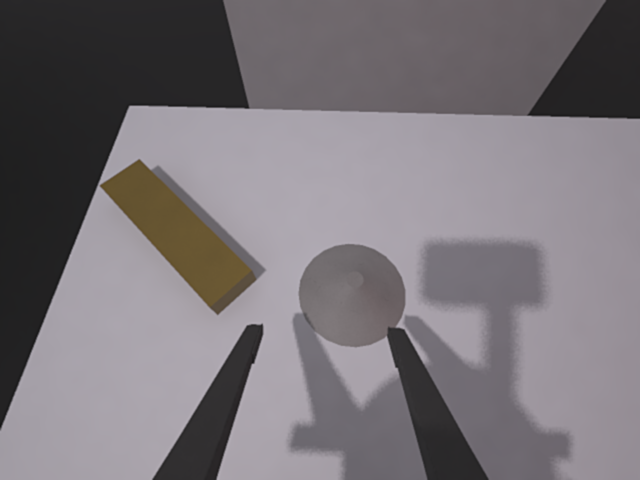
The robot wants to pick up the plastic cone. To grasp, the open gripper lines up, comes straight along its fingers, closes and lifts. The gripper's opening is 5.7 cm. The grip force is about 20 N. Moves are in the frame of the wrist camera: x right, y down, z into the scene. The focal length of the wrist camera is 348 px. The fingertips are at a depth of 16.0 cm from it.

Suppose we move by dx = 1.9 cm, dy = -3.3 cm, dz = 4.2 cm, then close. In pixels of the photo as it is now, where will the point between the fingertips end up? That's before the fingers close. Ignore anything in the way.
(357, 254)

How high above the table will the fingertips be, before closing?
2.4 cm

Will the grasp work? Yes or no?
No

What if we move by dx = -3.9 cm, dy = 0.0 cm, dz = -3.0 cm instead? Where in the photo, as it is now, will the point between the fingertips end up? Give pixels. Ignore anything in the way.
(221, 350)

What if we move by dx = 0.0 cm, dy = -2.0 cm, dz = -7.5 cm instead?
(329, 327)
